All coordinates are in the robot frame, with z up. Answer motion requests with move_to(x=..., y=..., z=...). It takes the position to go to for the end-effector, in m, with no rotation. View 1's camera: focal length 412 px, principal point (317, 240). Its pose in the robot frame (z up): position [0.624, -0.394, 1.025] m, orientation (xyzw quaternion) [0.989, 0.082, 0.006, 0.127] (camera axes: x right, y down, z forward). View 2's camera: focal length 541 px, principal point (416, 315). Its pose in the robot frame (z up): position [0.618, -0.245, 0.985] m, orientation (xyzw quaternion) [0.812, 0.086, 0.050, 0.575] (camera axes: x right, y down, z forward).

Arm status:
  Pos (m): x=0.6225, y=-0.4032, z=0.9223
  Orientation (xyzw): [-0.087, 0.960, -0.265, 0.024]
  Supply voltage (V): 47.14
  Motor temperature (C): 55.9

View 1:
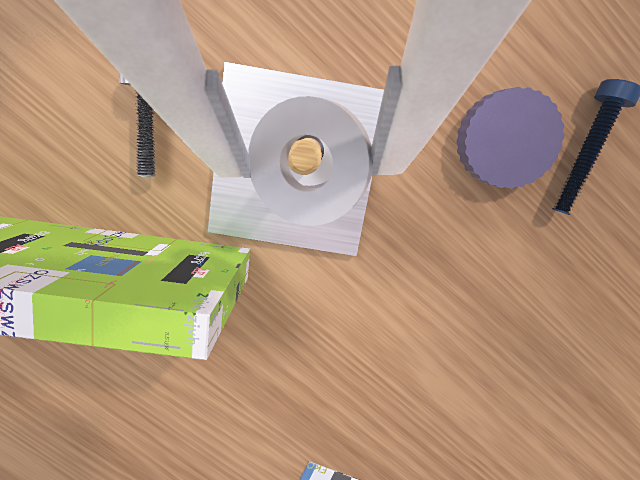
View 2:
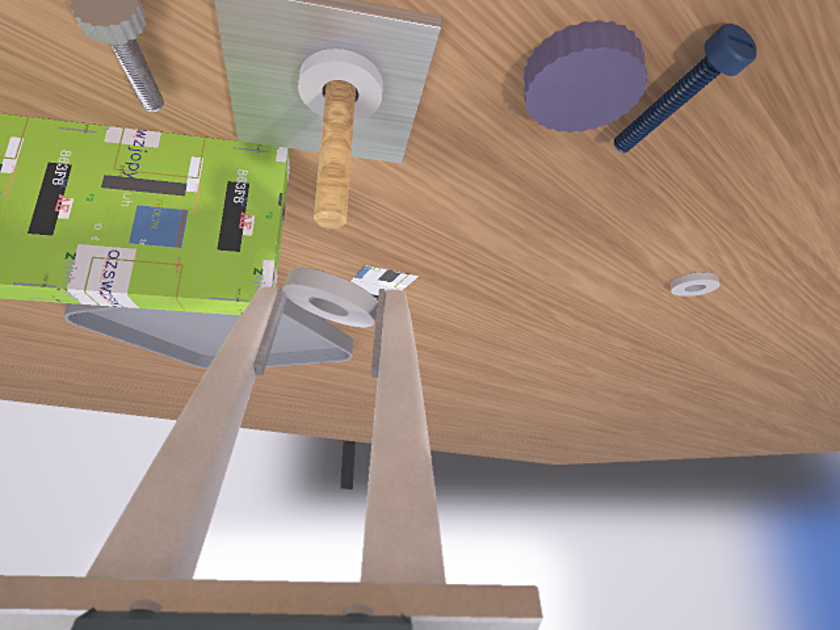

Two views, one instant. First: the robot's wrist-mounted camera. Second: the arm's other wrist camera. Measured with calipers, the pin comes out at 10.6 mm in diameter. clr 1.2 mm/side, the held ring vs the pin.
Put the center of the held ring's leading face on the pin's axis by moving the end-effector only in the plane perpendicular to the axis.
move_to(x=0.6193, y=-0.4042, z=0.9223)
